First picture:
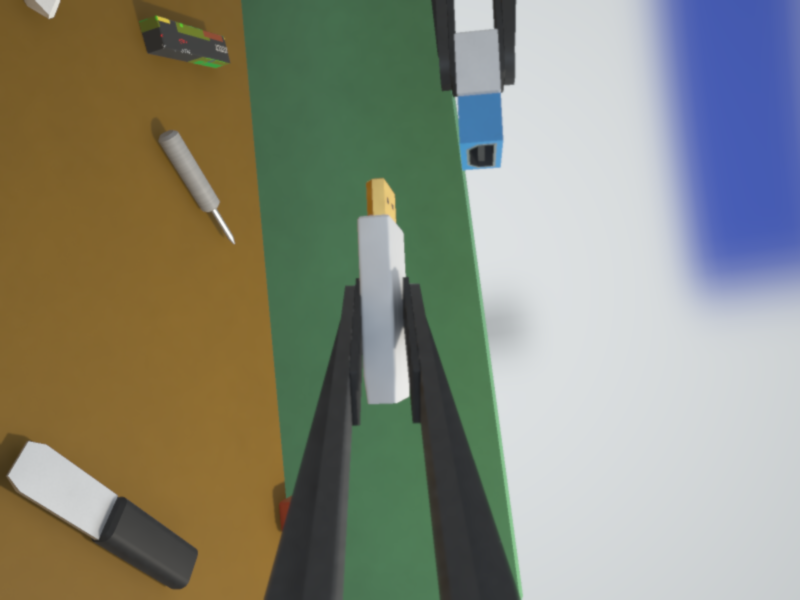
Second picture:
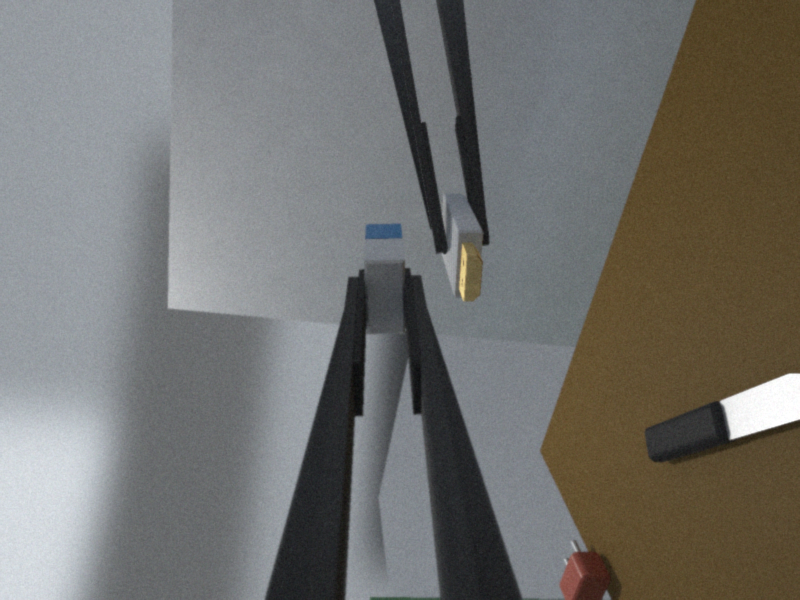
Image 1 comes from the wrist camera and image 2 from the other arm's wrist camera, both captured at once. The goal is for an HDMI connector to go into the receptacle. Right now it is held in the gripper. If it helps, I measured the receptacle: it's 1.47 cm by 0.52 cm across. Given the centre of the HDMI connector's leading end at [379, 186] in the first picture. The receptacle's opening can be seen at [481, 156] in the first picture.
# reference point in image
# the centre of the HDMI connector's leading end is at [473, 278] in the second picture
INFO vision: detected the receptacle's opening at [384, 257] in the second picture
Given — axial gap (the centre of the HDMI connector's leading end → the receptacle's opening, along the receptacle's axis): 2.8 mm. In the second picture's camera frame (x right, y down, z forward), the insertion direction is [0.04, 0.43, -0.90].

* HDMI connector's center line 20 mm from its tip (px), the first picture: [383, 271]
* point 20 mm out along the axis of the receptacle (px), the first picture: [486, 247]
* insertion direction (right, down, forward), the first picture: [-0.04, -0.99, 0.10]
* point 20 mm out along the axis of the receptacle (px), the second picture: [383, 231]
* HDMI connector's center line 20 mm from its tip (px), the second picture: [463, 251]
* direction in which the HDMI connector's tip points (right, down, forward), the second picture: [0.05, 0.43, -0.90]
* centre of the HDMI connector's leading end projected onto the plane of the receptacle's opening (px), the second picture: [475, 283]
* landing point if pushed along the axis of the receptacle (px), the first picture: [379, 174]
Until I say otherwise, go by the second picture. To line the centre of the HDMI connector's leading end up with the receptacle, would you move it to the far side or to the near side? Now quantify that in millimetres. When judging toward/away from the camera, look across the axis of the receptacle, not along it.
near side, 12 mm
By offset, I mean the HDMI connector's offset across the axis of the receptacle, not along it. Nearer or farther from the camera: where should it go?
nearer
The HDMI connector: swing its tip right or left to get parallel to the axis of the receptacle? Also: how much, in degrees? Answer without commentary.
left, 1°
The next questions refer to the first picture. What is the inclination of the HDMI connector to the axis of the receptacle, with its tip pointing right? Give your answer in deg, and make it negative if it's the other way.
-1
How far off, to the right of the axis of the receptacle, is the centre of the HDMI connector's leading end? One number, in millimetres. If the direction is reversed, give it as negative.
-23
